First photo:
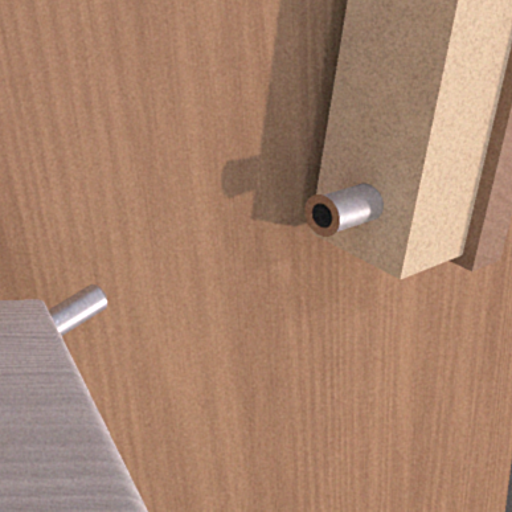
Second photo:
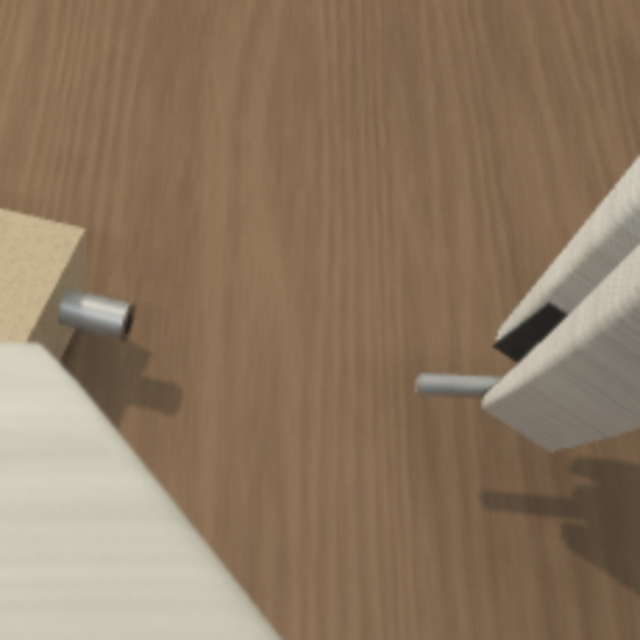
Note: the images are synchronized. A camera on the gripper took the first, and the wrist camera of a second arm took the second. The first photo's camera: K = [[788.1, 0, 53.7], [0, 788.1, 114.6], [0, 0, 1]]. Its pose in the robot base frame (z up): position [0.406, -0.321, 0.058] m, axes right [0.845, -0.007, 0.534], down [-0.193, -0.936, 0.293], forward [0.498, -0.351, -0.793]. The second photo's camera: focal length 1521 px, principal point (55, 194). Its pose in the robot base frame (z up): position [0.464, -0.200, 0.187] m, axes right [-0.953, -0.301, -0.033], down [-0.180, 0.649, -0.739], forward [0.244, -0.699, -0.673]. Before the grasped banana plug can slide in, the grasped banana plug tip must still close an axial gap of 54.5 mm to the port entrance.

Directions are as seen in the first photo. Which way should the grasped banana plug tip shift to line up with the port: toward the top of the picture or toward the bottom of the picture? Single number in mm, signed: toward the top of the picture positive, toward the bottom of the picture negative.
+1.5
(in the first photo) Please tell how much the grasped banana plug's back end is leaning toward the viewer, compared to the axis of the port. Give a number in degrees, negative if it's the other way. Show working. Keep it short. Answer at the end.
If it were straight, the grasped banana plug would be seen about 59° from end-on
It's seen about 66° from end-on
Its back end leans 66 - 59 = 7° away from the viewer, so its tip points toward the viewer
=> -7
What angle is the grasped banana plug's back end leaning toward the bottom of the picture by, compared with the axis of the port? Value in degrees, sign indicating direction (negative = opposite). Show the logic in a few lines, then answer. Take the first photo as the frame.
Tip at (101, 294)
10 mm back along its center line: (44, 329)
If it were straight, that would be at (41, 313)
The difference has a component of 16.2 px toward the bottom of the picture
At about 7.54 px/mm, that's 16.2 / 7.54 = 2.1 mm
Its back end leans asin(2.1 / 10) = 12° that way, so its tip points toward the top of the picture
=> +12
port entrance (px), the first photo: (322, 215)
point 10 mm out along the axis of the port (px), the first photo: (284, 227)
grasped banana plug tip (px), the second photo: (417, 384)
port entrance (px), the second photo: (128, 322)
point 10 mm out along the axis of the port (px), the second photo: (179, 335)
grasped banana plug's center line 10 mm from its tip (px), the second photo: (475, 387)
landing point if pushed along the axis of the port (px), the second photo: (124, 311)
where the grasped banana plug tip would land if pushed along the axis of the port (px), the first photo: (349, 215)
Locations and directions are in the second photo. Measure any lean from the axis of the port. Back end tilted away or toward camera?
away
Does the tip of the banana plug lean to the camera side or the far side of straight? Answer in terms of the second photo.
It leans to the camera side, by 7°.
